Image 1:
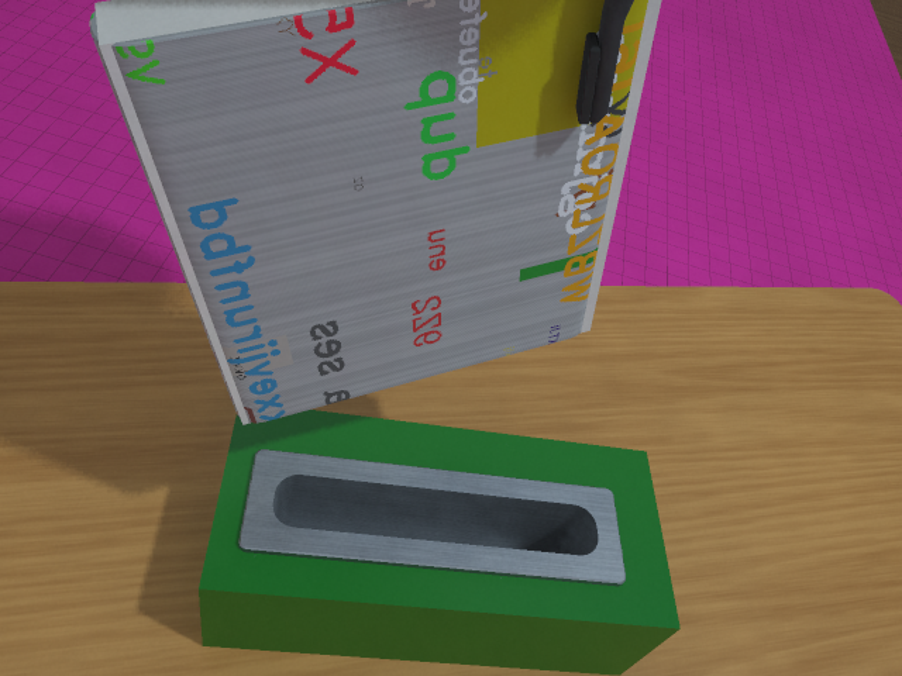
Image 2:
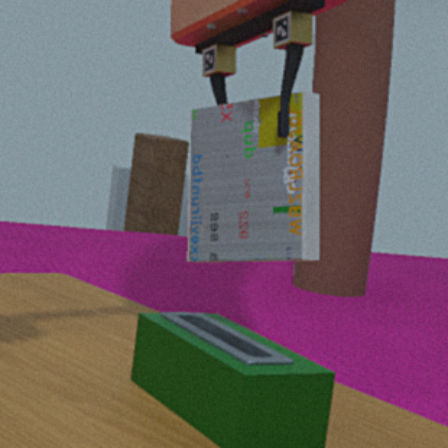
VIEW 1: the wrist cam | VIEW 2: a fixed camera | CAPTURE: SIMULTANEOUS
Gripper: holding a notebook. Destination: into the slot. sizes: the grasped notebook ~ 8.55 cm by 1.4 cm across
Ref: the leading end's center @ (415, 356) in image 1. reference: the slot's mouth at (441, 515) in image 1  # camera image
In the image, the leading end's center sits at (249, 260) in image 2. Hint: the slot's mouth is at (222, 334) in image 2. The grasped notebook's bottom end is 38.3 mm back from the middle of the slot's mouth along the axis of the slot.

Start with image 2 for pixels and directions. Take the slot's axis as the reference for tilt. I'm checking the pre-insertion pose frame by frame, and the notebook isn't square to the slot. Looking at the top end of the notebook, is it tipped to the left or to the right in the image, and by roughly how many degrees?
To the left, about 7°

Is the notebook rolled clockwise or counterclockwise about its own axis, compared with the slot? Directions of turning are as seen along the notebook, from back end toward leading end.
Counterclockwise

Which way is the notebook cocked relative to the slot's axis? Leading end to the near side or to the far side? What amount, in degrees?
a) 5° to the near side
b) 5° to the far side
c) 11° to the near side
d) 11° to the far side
c

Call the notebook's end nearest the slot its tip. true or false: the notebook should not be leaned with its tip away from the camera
false

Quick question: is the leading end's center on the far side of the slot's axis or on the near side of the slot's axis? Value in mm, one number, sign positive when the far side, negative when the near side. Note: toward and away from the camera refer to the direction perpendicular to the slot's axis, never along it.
23

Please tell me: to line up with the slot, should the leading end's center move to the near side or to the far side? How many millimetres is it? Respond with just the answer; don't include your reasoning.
23 mm to the near side

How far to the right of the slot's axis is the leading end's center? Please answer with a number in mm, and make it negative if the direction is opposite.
10

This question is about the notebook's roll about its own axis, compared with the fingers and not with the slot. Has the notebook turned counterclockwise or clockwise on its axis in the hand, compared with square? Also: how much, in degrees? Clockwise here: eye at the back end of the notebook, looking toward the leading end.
19° counterclockwise

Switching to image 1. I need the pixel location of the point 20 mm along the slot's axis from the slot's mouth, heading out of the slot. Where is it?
(459, 477)

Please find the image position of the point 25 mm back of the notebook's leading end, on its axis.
(411, 283)

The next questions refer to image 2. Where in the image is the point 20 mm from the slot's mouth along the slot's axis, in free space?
(227, 298)

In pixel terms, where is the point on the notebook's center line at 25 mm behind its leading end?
(249, 216)

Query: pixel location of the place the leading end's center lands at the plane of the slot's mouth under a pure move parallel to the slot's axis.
(240, 327)

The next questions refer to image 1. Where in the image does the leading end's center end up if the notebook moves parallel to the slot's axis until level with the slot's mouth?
(389, 441)

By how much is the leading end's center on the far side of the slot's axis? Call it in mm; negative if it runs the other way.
16

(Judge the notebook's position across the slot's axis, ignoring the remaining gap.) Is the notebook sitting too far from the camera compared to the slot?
Yes
